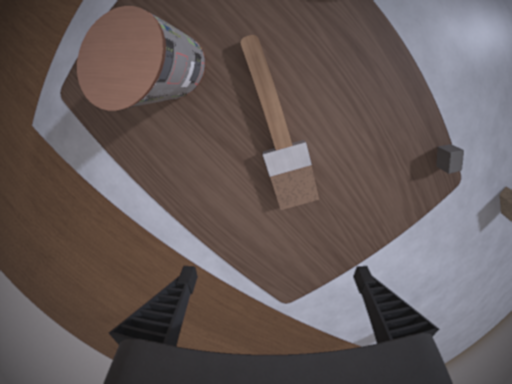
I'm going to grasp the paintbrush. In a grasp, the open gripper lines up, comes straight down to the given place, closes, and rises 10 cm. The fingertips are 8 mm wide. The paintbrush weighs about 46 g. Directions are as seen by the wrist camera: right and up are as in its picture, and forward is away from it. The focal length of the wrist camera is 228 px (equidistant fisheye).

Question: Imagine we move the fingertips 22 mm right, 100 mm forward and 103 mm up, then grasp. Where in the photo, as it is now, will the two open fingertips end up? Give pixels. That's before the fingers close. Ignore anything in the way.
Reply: [239, 144] and [335, 146]

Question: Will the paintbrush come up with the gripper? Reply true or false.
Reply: true

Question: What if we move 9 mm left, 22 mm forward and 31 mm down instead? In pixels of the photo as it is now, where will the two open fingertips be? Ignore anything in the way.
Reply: [195, 297] and [328, 299]

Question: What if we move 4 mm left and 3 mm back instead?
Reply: [190, 272] and [351, 273]
